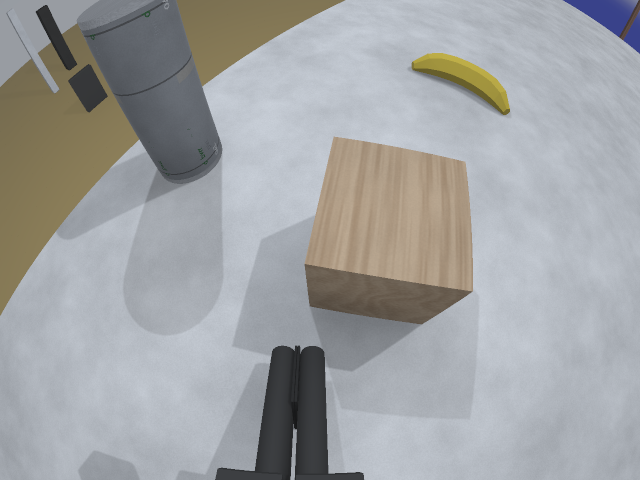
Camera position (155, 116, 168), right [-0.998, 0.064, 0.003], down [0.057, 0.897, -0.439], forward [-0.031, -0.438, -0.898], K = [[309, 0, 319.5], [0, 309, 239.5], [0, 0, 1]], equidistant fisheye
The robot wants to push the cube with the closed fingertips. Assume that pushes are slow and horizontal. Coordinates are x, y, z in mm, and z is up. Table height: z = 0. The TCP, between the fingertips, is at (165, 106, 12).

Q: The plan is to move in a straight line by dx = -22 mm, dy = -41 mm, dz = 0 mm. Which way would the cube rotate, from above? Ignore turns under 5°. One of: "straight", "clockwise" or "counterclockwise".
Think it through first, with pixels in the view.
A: The push goes from (298, 361) to (335, 281).
In the view, it goes mostly up.
The center of mass is at (384, 239). Projected to the push's height, it's at (377, 255).
The push's line passes left of the center of mass.
Pushing up, left of the center of mass, turns it clockwise.
Answer: clockwise

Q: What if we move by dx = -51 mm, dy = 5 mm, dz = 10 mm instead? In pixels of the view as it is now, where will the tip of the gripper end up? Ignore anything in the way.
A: (405, 360)

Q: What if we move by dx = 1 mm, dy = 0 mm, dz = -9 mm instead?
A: (297, 362)

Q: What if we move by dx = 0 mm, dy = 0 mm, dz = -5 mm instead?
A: (299, 362)
